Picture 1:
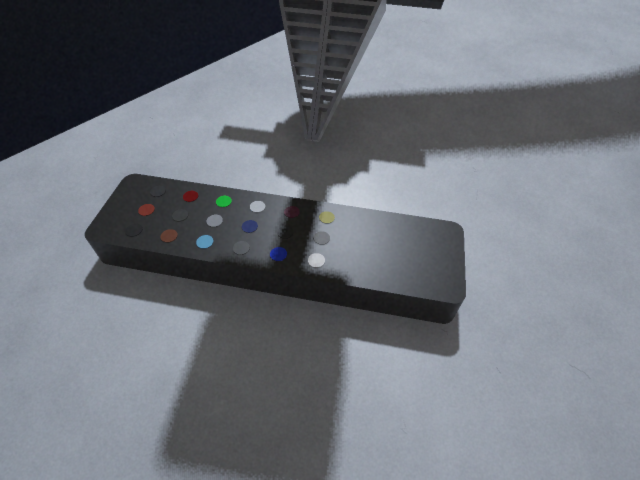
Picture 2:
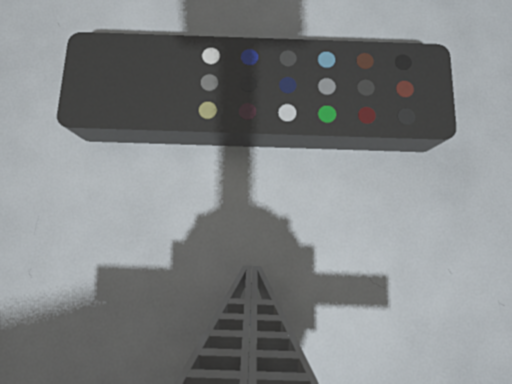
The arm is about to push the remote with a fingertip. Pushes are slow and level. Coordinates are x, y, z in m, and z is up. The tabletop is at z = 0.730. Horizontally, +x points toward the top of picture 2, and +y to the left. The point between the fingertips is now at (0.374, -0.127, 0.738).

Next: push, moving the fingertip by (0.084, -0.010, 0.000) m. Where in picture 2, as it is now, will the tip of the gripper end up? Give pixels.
(275, 76)

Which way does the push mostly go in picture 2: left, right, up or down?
up

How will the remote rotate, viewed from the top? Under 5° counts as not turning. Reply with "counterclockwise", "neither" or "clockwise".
counterclockwise
